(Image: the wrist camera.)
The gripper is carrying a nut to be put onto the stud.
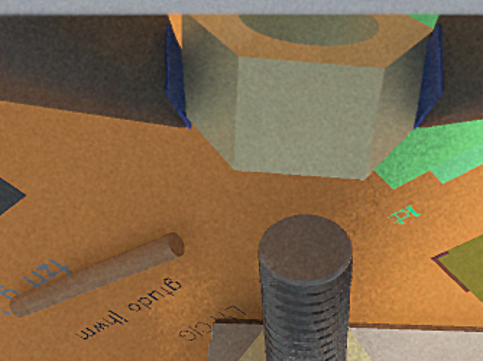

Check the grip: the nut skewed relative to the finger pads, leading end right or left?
left

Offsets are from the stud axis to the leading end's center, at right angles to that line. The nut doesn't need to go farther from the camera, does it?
Yes, it does.

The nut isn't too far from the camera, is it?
No, it isn't.

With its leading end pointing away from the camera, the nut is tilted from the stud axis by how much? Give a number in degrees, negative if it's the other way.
-10.1

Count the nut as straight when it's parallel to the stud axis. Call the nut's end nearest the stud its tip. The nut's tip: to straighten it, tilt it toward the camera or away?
Away, by 10.1°.

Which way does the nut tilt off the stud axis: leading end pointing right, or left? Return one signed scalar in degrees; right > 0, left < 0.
-6.1

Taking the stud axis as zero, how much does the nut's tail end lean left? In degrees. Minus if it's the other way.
-6.1

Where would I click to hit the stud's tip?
[305, 246]

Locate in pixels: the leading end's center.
[298, 122]

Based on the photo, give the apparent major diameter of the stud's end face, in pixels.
88

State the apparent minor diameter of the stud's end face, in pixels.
66

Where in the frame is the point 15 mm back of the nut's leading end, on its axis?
[306, 48]

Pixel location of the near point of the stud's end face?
[305, 280]

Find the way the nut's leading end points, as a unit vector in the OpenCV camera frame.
[-0.09, 0.82, 0.56]

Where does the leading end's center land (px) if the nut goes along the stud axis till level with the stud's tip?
[300, 269]

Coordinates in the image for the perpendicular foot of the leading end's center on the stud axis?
[304, 98]

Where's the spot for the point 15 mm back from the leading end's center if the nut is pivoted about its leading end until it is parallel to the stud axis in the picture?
[297, 54]
